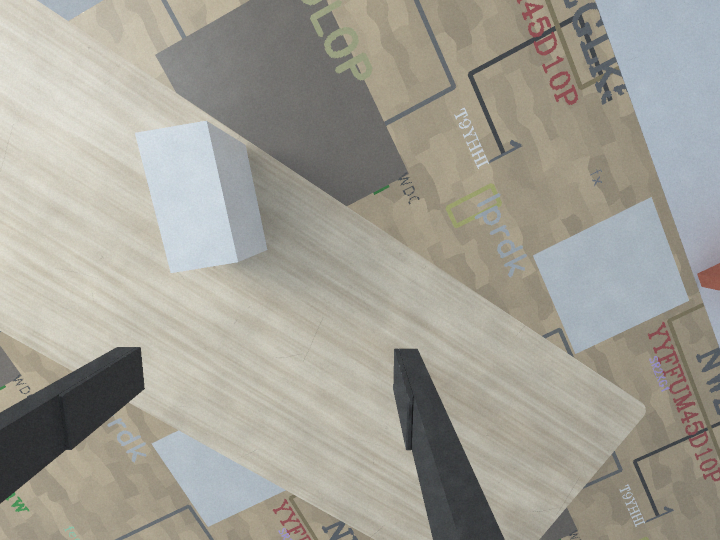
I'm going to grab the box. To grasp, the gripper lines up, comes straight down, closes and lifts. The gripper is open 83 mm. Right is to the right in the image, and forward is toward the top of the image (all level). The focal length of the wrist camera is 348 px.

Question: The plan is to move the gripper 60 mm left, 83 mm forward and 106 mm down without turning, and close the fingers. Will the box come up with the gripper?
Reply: Yes.
